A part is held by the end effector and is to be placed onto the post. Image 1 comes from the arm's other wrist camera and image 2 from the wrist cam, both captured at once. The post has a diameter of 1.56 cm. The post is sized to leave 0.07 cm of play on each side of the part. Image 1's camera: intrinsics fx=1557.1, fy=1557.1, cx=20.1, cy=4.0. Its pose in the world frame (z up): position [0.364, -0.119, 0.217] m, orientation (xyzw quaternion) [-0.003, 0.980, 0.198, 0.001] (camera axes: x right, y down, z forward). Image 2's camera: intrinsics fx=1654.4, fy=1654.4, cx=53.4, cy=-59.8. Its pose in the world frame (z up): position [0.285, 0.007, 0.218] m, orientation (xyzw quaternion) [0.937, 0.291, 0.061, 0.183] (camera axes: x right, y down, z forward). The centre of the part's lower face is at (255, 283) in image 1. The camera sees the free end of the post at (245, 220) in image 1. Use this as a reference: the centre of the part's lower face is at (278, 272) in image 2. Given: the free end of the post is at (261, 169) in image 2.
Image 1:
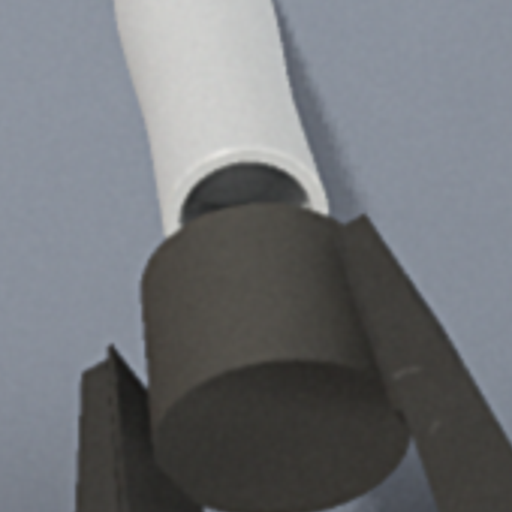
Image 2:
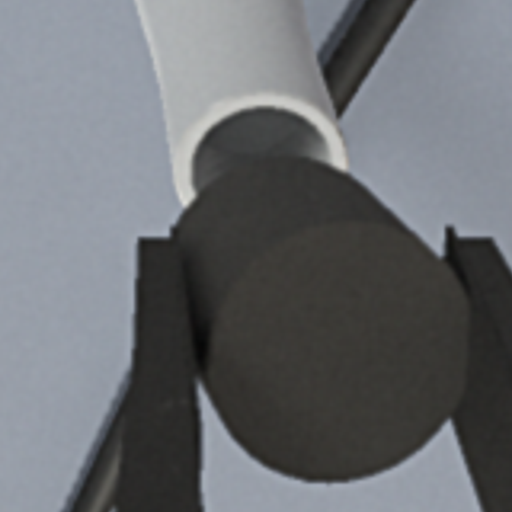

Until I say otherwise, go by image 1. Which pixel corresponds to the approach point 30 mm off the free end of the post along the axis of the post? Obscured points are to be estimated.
(296, 422)
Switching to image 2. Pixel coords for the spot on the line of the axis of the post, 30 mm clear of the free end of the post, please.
(312, 380)
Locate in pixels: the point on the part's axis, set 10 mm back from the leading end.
(315, 319)
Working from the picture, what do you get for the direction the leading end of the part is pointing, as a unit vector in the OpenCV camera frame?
[-0.15, -0.16, 0.98]
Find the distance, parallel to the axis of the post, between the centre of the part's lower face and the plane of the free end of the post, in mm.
13.3 mm
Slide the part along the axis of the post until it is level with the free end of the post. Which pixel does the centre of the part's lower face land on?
(258, 188)
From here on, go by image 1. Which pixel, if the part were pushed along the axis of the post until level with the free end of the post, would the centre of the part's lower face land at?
(236, 205)
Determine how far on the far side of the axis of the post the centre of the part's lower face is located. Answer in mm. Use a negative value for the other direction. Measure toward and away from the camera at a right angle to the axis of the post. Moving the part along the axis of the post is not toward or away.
-1.9
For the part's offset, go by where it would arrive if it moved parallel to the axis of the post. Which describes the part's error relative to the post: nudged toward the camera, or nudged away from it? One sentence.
It's nudged toward the camera.
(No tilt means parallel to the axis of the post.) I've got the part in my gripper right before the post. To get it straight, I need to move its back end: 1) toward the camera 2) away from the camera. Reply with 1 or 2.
1
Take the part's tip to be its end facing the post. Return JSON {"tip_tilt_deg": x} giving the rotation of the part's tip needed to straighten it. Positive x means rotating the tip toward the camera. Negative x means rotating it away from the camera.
{"tip_tilt_deg": -15}
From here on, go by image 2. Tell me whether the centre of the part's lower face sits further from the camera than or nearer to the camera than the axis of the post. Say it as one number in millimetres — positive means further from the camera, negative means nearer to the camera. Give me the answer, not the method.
1.8
